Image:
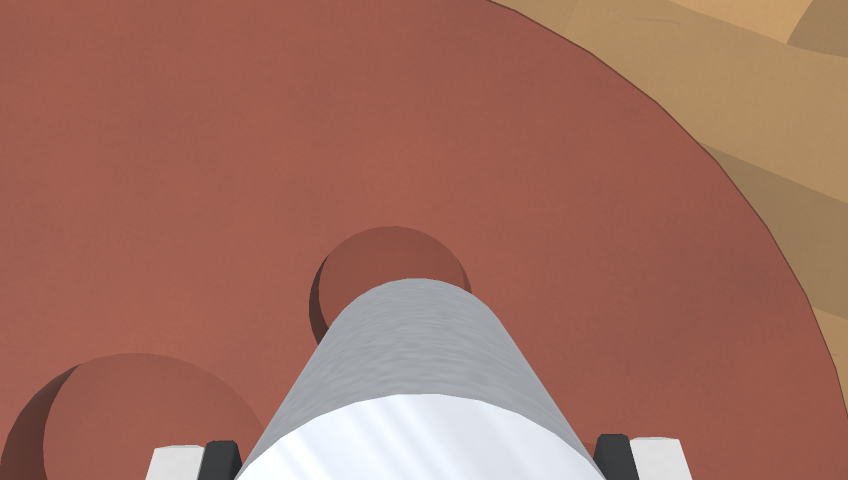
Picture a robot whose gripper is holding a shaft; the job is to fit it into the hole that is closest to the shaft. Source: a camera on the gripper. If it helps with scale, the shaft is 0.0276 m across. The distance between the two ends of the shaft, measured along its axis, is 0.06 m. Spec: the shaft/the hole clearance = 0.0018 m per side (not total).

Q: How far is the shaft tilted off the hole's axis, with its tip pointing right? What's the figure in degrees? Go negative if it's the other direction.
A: 1
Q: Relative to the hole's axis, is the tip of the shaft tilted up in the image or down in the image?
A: Down
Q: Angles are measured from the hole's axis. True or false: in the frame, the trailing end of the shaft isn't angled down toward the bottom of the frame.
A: True
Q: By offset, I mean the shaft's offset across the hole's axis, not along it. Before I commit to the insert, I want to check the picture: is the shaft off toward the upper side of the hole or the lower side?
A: It's off toward the lower side in the picture.
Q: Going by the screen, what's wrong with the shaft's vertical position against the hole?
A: It's low
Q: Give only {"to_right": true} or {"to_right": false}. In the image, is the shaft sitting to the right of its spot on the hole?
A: {"to_right": true}
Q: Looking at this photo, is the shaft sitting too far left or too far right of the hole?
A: It's sitting too far right.
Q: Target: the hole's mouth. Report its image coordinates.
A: (391, 308)
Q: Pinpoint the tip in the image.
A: (417, 378)
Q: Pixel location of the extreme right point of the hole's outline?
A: (473, 307)
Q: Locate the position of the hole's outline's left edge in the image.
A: (308, 308)
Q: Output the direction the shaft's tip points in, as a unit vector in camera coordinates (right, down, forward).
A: [-0.01, -0.06, 1.00]
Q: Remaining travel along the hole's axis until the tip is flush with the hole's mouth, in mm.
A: Hard to tell from nearly end-on: probably 31 to 47 mm. A side view would settle it.
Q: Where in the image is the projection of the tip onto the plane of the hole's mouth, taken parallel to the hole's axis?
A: (411, 319)
